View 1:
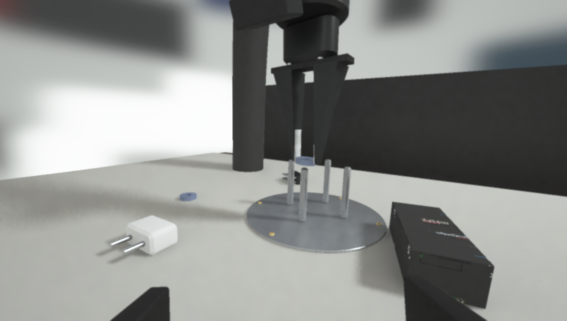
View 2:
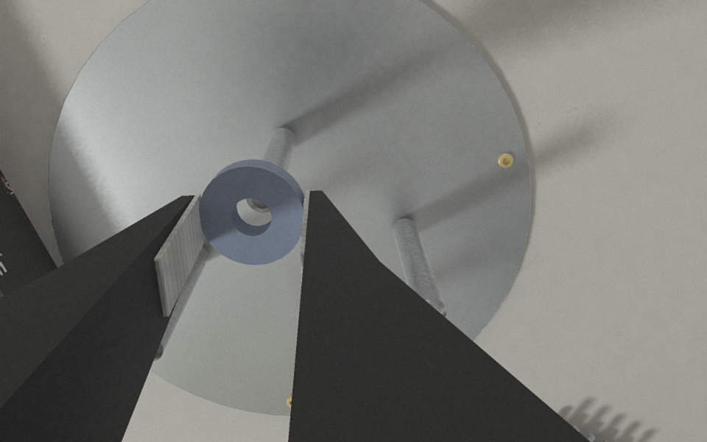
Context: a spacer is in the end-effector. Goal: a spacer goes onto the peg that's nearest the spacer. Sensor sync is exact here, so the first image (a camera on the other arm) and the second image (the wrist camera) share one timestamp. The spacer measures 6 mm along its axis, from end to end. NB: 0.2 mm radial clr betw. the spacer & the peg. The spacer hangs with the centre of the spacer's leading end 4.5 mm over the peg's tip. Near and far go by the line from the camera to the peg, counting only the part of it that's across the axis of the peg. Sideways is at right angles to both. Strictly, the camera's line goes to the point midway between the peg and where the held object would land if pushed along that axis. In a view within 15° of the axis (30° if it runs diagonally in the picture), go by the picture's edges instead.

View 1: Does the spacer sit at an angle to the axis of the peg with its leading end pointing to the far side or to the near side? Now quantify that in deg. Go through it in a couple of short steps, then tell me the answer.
If it were straight, the spacer would be seen about 80° from end-on
It's seen about 79° from end-on
Its rear end leans 80 - 79 = 1° to the near side, so its leading end points to the far side
Answer: far side, 1°
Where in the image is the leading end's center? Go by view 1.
[305, 163]
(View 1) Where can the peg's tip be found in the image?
[304, 167]
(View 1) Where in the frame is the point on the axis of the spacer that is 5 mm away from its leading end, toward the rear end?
[306, 159]
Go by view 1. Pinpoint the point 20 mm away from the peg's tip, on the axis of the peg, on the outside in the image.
[305, 149]
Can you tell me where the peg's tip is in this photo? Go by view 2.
[262, 198]
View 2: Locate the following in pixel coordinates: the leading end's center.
[256, 207]
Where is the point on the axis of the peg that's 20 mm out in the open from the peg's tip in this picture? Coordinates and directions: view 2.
[250, 231]
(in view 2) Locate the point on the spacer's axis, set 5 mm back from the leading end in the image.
[252, 216]
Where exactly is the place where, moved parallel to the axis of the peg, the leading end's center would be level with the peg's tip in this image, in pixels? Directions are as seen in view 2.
[258, 201]
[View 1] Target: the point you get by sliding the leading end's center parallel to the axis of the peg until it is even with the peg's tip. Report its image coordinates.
[305, 167]
